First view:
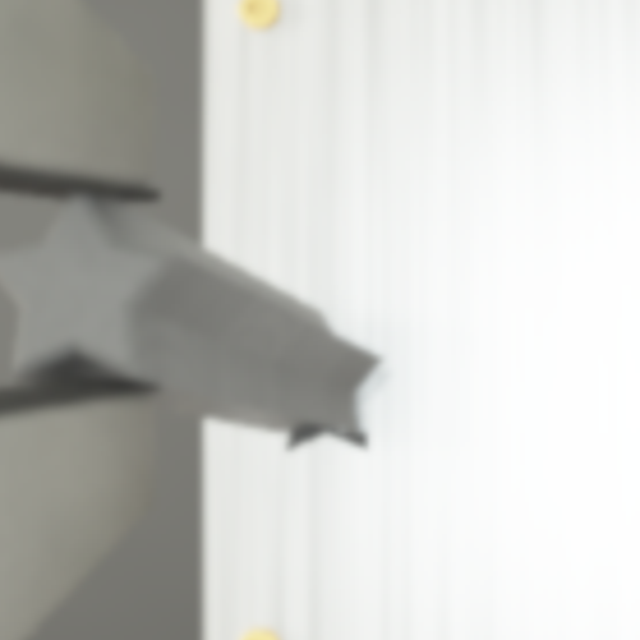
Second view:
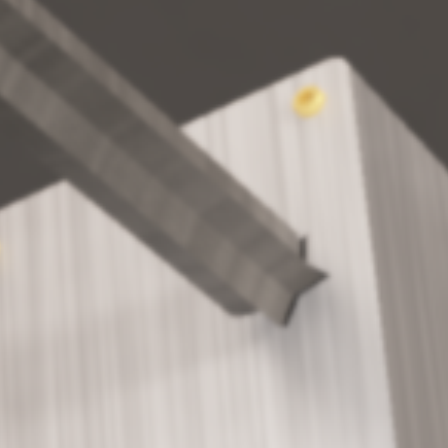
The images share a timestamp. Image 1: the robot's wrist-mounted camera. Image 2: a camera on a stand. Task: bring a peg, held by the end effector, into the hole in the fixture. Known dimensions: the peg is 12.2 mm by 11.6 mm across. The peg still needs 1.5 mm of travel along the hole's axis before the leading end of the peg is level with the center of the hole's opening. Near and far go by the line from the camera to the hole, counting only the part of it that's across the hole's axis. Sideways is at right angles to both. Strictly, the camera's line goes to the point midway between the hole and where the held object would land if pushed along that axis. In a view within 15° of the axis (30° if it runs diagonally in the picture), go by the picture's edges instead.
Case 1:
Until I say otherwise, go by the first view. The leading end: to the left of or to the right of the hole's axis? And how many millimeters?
0 mm

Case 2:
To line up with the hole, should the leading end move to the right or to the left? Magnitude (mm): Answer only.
0 mm

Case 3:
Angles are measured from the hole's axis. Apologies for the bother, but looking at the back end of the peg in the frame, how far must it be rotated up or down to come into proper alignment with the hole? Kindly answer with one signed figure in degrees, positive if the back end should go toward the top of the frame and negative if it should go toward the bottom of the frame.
-2.9°

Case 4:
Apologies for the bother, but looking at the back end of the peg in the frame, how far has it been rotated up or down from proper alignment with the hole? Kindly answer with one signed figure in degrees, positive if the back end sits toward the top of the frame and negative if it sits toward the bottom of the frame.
+2.9°

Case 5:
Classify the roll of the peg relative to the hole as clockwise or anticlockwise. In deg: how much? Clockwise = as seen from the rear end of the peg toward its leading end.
0.6° clockwise

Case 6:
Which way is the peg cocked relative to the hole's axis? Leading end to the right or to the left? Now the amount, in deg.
0.7° left

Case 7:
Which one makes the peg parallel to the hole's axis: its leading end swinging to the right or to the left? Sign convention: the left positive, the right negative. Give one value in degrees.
-0.7

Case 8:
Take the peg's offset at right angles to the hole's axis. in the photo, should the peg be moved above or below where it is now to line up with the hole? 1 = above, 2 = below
2

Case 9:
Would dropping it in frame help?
Yes
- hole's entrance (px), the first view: (327, 394)
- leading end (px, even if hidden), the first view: (321, 379)
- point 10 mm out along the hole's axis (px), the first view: (308, 394)
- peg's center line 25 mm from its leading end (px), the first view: (272, 361)
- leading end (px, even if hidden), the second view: (277, 284)
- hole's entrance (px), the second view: (281, 282)
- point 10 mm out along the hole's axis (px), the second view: (232, 236)
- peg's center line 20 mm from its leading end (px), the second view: (175, 197)
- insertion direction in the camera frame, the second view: [0.38, 0.43, 0.82]
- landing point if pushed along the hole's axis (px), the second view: (284, 291)
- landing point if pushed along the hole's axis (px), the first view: (324, 379)
